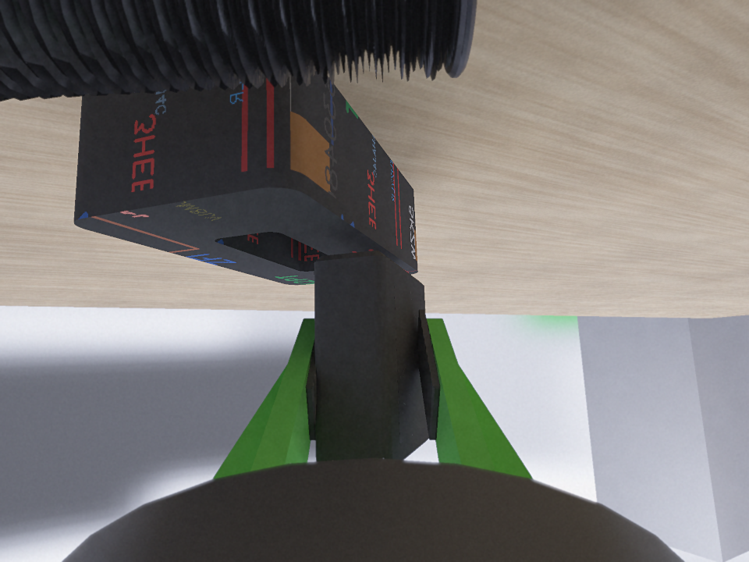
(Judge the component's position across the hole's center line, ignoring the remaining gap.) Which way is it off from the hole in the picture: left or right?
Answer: Right

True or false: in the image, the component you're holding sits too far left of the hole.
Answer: False

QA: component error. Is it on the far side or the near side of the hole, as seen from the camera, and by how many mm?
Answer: Near side, 7.9 mm

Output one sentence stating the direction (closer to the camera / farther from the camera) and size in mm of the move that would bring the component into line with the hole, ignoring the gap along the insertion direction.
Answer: Move it 7.9 mm farther from the camera.

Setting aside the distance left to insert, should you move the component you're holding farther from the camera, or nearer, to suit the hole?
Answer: Farther
